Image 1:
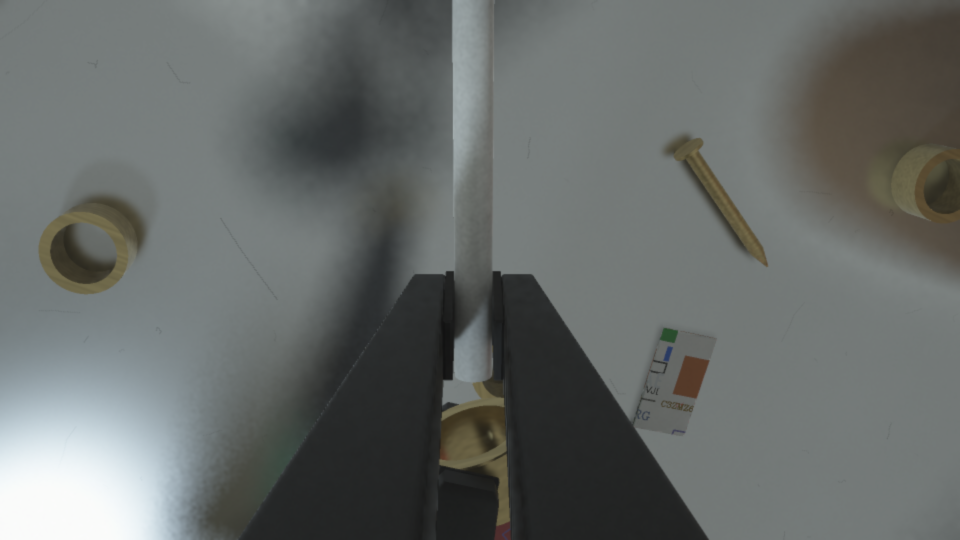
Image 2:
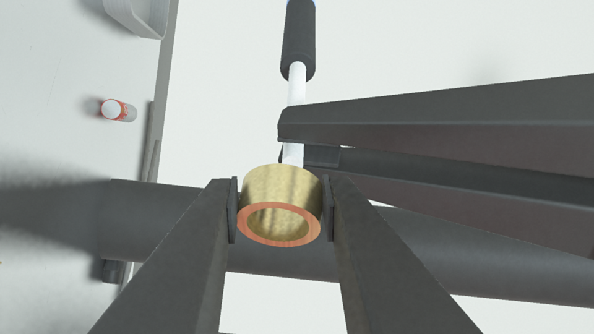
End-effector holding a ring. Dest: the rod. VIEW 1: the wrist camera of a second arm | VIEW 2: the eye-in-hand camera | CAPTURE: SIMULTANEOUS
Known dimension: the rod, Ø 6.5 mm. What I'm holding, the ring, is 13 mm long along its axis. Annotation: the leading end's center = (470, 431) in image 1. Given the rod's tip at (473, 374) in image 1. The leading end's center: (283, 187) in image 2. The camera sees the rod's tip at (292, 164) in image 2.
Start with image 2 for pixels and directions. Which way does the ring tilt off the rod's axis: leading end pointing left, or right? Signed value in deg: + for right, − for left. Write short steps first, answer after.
Leading end at (283, 187)
10 mm back along its center line: (279, 216)
If it were straight, that would be at (281, 210)
The difference has a component of 2.0 px left
At about 3.61 px/mm, that's 2.0 / 3.61 = 0.6 mm
Its rear end leans asin(0.6 / 10) = 3° that way, so its leading end points right
Answer: 3
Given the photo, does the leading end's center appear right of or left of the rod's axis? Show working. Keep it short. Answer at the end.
Leading end at (283, 187), rod at (292, 164)
Gap along the axis ≈ 12.2 mm
Pushed straight on, it lands at (284, 163)
Its miss has a component of 7.7 px left
Scale that way ≈ 3.26 px/mm
Offset = 7.7 / 3.26 = 2.4 mm
Answer: Left
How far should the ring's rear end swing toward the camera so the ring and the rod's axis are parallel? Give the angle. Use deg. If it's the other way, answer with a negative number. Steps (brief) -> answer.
If it were straight, the ring would be seen about 38° from end-on
It's seen about 55° from end-on
Its rear end leans 55 - 38 = 17° away from the camera, so its leading end points toward the camera
Answer: 17
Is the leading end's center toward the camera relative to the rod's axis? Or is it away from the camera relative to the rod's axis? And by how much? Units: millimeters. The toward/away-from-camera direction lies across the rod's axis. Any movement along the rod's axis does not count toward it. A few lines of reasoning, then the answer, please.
Image 2: leading end at (283, 187), rod at (292, 164)
Image 1: leading end at (470, 431), rod at (473, 374)
Let g be the gap along the axis, d the offset away from image 2's camera, and s the offset to the right in image 2
s ≈ -2.3 mm
In image 2 it looks 6.8 mm out along the axis: 0.59 g + 0.81 d + 0.01 s = 6.8
In image 1 it looks 10.3 mm out along the axis: 0.92 g - 0.03 d + 0.39 s = 10.3
Solving: g = 12.2 mm, d = -0.4 mm
Answer: 0.4 mm toward
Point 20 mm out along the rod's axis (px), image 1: (473, 476)
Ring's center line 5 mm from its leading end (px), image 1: (478, 454)
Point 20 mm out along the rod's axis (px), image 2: (290, 206)
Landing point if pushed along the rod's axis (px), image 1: (470, 369)
